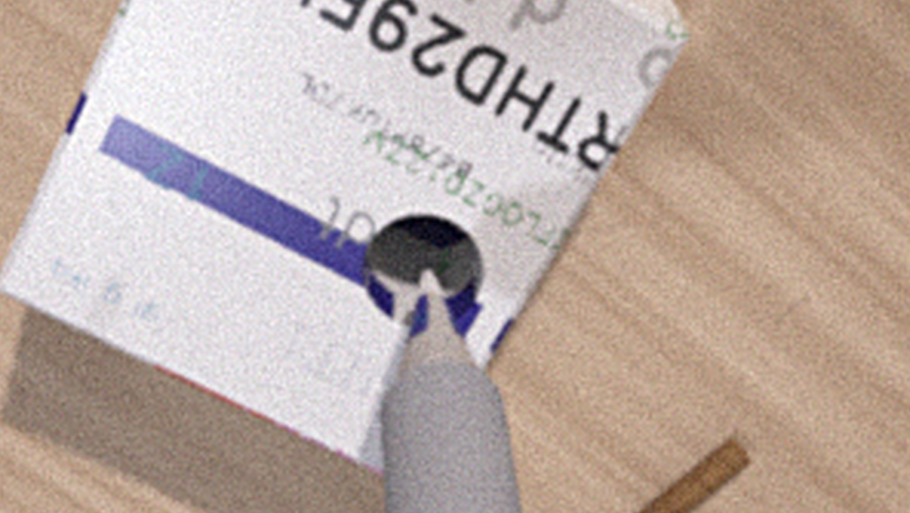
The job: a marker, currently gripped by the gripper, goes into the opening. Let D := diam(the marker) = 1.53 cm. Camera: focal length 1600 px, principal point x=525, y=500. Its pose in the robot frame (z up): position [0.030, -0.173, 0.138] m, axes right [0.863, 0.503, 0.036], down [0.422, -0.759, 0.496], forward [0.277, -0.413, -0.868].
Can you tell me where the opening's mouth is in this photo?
x=422, y=271
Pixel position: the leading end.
x=427, y=275
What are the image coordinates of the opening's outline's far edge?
x=420, y=328
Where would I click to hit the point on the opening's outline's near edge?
x=425, y=213
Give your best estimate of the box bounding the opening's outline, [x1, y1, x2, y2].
[361, 213, 483, 327]
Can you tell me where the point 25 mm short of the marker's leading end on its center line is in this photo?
x=437, y=369
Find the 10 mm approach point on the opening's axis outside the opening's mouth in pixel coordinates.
x=421, y=298
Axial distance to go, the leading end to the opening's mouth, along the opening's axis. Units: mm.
2.7 mm
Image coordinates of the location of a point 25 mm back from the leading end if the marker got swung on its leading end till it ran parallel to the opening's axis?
x=424, y=348
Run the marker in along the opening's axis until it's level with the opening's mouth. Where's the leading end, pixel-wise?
x=427, y=268
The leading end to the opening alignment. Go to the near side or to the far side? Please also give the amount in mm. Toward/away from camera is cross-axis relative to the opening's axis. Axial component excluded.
0.6 mm to the far side
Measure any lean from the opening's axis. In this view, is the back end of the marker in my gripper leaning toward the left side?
No
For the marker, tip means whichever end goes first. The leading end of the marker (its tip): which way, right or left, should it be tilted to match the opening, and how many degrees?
Right, 4.3°
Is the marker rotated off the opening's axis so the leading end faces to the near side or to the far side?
near side
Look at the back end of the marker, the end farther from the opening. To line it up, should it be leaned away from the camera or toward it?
Toward it
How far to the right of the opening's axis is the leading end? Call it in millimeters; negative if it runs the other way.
+0.7
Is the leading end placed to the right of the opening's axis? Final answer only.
yes
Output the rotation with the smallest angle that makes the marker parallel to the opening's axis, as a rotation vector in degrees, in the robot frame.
[-4, -7, 0]
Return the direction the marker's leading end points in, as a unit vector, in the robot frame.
[-0.12, 0.07, -0.99]
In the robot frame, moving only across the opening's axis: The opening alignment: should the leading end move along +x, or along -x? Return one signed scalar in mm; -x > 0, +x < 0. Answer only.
+0.3
